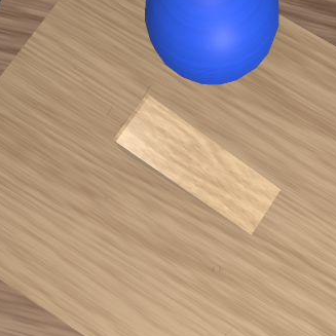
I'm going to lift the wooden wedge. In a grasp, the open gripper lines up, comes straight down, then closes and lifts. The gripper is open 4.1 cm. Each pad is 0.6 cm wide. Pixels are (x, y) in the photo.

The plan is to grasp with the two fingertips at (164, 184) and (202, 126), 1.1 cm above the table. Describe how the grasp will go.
It's held firmly, and lifts cleanly.
